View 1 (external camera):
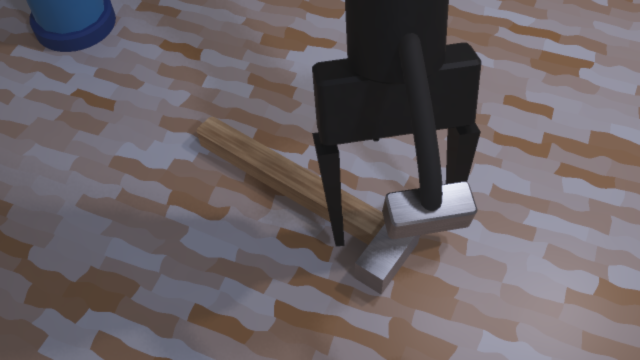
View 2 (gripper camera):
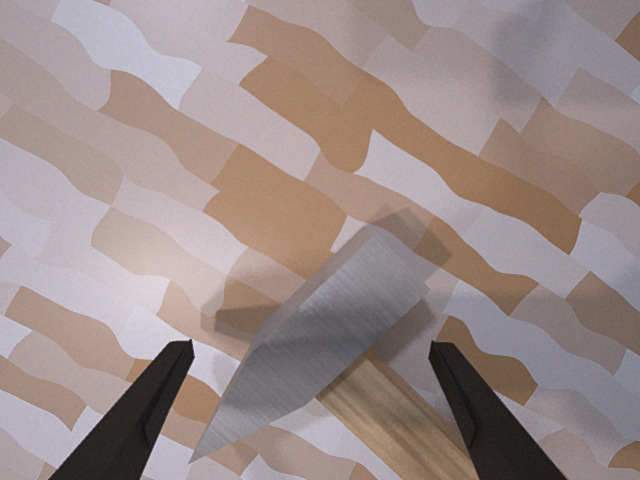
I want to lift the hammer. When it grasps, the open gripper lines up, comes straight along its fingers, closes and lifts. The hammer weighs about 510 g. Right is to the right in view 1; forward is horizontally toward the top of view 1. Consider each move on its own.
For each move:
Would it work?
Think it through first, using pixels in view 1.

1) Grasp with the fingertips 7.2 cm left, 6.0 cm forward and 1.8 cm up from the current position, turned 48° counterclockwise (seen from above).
Open fingertips: (281, 201) and (335, 132)
Their height above the table: 3.5 cm
Way in: clear.
Between the pads: nothing. They close 1.5 cm short of it.
Answer: No.

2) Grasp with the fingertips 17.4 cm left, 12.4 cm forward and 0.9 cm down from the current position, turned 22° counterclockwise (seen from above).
Open fingertips: (164, 149) and (245, 112)
Their height above the table: 0.8 cm
Way in: clear.
The fingers overlap it by 1.2 cm from their tips.
They meet a corner or a slope.
That's too steep for friction to hold.
Answer: No.
